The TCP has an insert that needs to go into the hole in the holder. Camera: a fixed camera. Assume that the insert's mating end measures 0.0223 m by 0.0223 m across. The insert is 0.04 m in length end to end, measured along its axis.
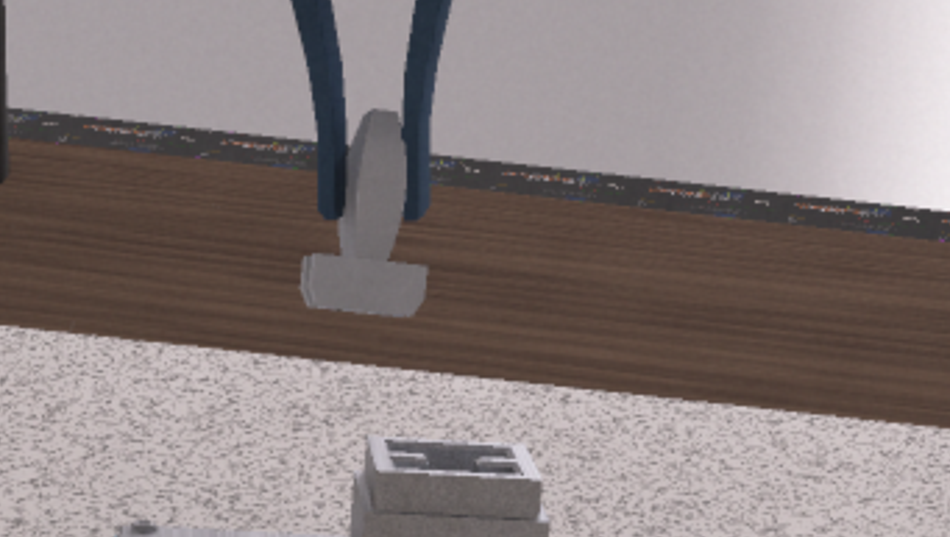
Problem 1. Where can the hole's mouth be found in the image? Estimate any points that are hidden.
(452, 457)
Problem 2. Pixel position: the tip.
(359, 311)
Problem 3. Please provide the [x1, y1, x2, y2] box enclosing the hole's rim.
[390, 441, 516, 473]
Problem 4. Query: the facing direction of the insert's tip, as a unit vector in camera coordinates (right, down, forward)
[-0.11, 0.99, 0.03]
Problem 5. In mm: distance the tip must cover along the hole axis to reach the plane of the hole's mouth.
30.3 mm
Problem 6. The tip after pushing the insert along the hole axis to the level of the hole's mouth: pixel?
(348, 459)
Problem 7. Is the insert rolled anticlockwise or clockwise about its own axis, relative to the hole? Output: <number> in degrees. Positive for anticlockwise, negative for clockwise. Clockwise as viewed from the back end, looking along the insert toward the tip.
3.0
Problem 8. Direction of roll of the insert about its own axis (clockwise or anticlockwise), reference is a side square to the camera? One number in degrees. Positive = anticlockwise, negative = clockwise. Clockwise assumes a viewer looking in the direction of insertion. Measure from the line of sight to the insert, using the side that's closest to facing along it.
7.1
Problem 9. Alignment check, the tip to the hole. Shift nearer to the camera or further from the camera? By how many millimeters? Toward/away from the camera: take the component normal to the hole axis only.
Unclear from this view: somewhere between 3.0 mm further and 15.0 mm further. A closer look or another angle would help.
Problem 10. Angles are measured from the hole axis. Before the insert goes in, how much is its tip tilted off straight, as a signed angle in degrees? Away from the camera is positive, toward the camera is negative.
-11.1°
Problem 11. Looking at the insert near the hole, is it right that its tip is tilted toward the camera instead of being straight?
Yes
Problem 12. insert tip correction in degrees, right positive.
2.0
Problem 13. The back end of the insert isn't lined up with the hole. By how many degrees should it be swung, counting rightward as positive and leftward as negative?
-2.0°
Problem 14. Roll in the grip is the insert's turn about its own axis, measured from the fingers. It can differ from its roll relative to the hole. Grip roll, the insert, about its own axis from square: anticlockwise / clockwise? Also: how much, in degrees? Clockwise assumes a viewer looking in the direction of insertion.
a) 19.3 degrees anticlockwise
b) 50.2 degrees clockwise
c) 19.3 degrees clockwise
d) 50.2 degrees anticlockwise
a
